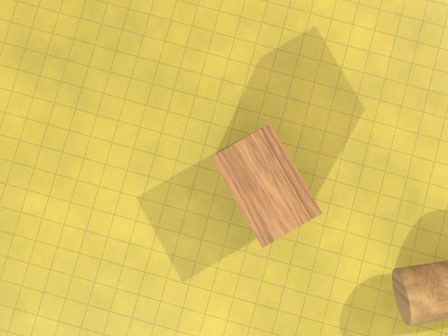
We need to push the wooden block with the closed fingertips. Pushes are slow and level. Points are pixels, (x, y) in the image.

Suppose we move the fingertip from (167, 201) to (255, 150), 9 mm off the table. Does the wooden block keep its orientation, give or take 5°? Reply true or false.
false
